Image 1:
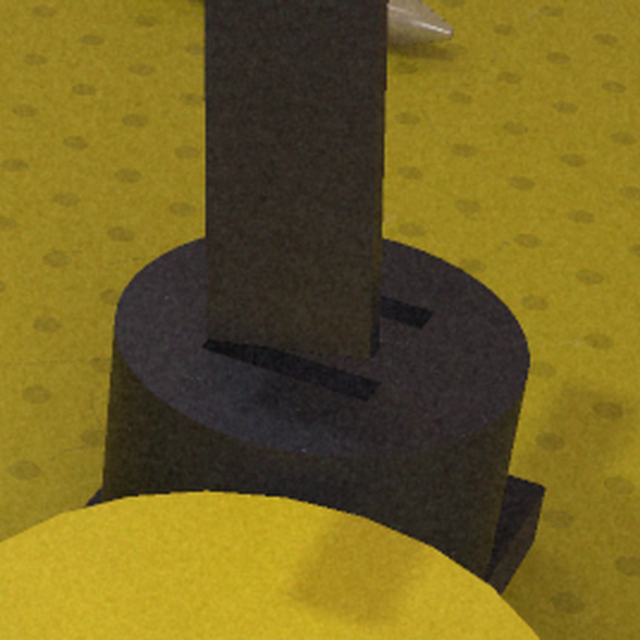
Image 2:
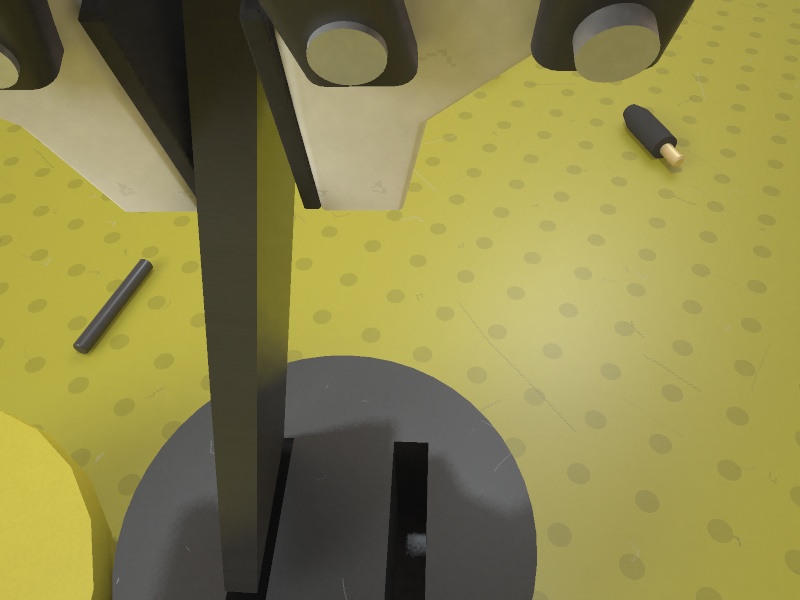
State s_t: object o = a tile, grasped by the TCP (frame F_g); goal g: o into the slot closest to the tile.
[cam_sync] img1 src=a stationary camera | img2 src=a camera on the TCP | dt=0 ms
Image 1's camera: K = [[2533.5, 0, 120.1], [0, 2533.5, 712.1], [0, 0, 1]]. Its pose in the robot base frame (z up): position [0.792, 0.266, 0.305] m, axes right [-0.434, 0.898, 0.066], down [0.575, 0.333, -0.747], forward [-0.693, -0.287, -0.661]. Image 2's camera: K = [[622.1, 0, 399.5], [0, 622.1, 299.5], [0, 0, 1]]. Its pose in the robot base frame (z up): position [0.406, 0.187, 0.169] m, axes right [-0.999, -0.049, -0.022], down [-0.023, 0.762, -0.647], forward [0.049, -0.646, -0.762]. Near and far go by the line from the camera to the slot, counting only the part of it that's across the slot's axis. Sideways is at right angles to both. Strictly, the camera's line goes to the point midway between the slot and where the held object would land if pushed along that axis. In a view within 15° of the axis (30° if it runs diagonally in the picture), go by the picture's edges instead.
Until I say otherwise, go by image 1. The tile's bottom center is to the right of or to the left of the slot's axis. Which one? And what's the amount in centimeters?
0.01 cm left

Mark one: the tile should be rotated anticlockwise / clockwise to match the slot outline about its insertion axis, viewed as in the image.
clockwise

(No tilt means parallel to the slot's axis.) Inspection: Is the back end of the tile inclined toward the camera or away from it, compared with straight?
The back end is inclined 12° away from the camera.

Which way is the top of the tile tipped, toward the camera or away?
away
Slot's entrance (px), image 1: [290, 365]
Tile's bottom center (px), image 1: [292, 345]
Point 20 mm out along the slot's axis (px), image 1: [303, 266]
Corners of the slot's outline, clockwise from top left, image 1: [215, 329], [381, 382], [367, 401], [200, 347]
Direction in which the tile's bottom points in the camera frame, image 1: [0.02, 0.88, 0.48]
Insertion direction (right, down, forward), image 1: [-0.07, 0.75, 0.66]
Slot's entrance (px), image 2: [261, 516]
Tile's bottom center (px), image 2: [257, 507]
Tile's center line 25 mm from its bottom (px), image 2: [257, 416]
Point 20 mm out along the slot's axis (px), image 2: [237, 468]
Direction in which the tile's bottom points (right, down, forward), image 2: [-0.15, 0.76, 0.64]
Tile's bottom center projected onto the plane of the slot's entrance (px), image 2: [261, 515]
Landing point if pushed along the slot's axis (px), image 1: [289, 364]
